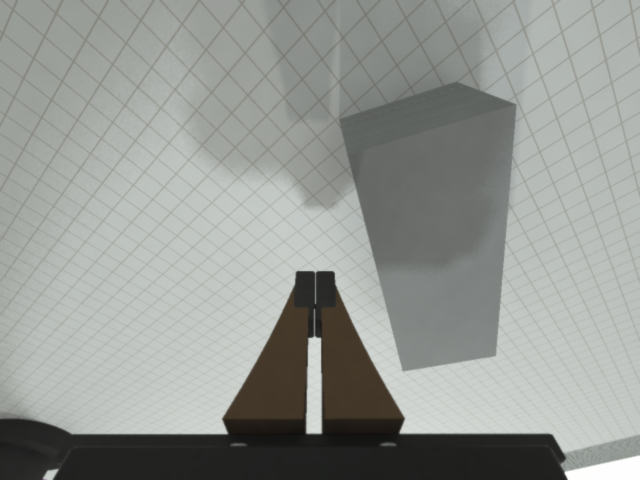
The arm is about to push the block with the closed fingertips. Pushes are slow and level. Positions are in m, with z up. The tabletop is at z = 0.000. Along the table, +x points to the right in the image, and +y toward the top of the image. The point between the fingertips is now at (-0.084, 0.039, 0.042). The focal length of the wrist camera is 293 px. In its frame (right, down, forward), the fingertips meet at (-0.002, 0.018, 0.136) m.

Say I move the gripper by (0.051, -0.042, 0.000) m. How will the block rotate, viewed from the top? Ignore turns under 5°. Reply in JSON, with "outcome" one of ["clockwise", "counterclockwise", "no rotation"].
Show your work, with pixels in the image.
The push goes from (315, 279) to (409, 334).
In the image, it goes mostly right.
The center of mass is at (425, 249). Projected to the push's height, it's at (437, 273).
The push's line passes below the center of mass.
Pushing right, below the center of mass, turns it counterclockwise.
Answer: {"outcome": "counterclockwise"}

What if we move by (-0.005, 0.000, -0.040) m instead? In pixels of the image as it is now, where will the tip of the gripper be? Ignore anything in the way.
(306, 231)

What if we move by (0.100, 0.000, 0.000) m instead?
(530, 278)

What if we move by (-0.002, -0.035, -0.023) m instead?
(312, 295)

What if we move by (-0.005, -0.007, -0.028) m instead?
(306, 253)

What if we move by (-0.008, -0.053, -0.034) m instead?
(304, 301)

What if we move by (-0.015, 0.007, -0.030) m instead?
(286, 231)
